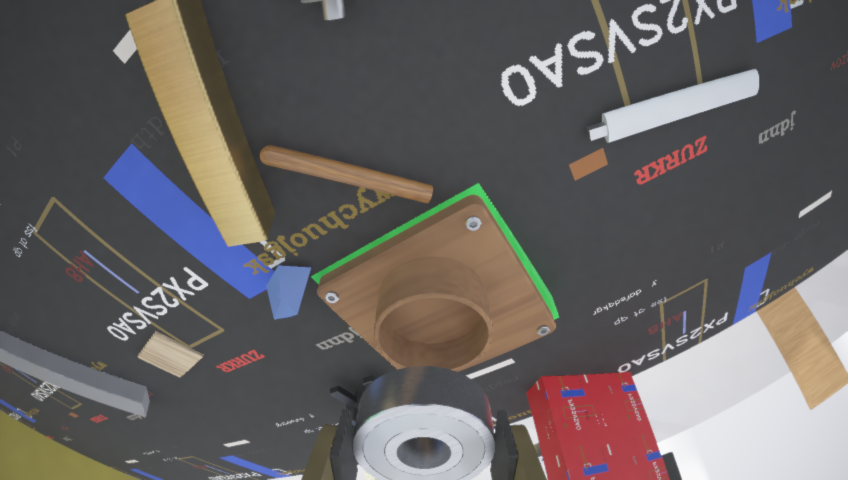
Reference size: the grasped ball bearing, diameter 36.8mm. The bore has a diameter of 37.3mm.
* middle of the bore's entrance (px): x=433, y=338
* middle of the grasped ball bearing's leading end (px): x=424, y=414
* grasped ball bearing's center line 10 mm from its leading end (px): x=424, y=441
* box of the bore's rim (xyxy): [378, 298, 488, 371]
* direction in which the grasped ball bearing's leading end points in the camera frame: [0.01, -0.38, 0.93]
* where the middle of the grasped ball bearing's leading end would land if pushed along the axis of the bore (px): x=424, y=332
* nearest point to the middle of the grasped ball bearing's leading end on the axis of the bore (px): x=435, y=420

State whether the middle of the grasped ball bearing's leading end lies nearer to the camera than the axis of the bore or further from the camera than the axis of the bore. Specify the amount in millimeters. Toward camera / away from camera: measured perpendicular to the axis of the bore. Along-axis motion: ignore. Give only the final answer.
nearer, 3.1 mm

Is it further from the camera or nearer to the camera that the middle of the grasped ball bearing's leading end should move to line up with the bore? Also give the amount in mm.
further, 3.1 mm

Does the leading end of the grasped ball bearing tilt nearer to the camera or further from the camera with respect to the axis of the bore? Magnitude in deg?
further, 12 degrees

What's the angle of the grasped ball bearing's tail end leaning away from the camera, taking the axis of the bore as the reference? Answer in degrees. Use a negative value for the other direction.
-12

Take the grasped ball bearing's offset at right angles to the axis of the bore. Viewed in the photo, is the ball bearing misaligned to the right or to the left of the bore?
Left

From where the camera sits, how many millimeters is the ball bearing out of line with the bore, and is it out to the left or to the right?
3.1 mm, to the left
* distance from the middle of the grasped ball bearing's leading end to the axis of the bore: 4.4 mm
